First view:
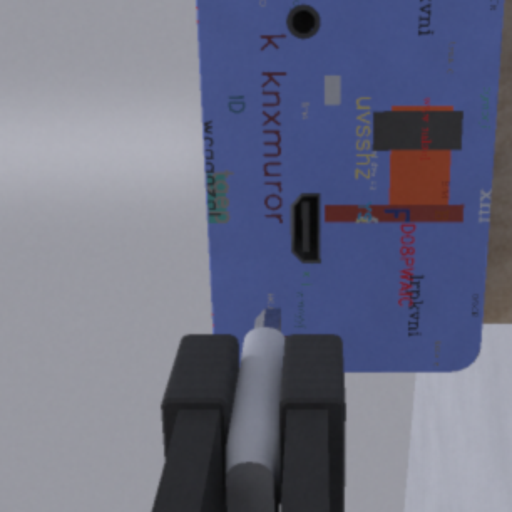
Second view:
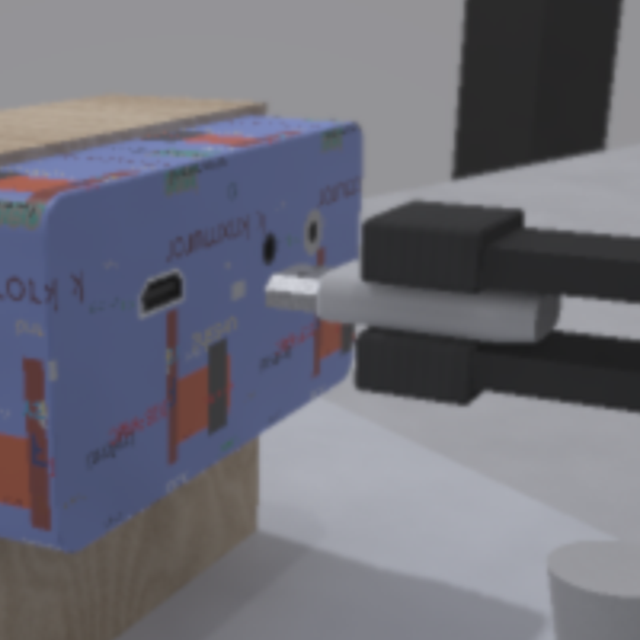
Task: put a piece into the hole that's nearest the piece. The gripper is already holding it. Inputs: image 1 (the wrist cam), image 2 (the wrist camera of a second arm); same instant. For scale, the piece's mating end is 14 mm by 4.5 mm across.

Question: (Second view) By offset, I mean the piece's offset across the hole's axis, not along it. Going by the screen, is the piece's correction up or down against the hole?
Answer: The correction is down on the screen.

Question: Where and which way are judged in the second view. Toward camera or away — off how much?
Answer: 11.5 mm toward the camera.
